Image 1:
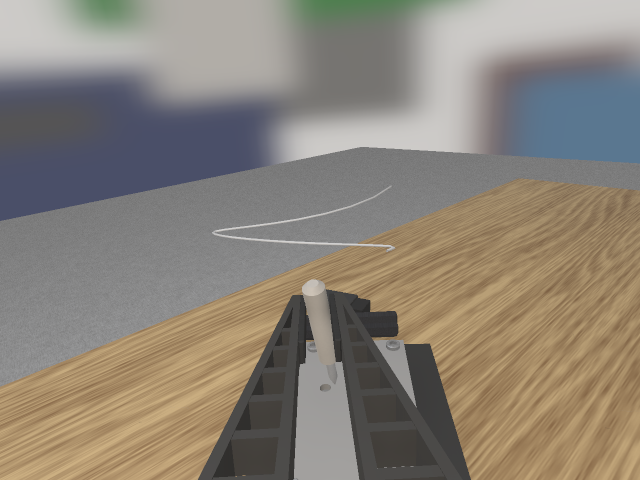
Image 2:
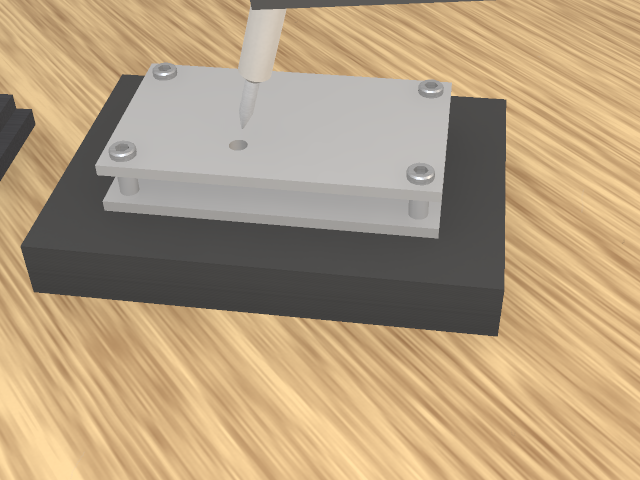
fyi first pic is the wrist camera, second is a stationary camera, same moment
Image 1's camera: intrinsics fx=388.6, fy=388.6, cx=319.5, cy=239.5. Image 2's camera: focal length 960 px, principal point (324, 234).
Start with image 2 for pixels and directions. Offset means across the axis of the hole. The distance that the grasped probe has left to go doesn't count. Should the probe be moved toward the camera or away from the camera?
toward the camera

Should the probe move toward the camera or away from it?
toward

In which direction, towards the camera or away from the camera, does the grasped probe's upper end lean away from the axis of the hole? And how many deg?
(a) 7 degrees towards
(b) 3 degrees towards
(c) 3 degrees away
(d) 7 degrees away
a

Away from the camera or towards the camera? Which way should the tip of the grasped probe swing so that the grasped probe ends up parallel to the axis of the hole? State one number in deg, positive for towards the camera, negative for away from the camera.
7

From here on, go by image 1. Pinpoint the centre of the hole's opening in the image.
(325, 387)

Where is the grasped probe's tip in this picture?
(334, 383)

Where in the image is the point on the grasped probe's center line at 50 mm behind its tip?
(315, 299)

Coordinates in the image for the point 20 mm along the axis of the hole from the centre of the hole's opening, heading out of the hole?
(321, 349)

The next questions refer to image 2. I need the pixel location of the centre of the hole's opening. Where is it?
(238, 145)

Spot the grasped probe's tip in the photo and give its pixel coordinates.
(242, 128)

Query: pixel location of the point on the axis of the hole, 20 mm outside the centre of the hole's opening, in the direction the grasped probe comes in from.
(232, 76)

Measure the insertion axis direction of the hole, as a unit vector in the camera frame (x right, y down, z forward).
[0.02, 0.76, 0.65]

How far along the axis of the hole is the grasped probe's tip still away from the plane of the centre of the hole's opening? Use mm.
2.2 mm

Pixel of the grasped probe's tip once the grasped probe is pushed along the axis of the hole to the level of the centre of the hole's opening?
(243, 135)

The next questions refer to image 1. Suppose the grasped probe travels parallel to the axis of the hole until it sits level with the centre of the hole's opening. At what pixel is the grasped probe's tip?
(335, 388)

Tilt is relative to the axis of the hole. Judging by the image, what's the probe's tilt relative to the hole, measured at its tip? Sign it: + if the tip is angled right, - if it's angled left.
5°

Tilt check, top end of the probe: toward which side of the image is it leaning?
Left

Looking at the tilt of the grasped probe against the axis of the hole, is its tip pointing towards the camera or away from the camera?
Away
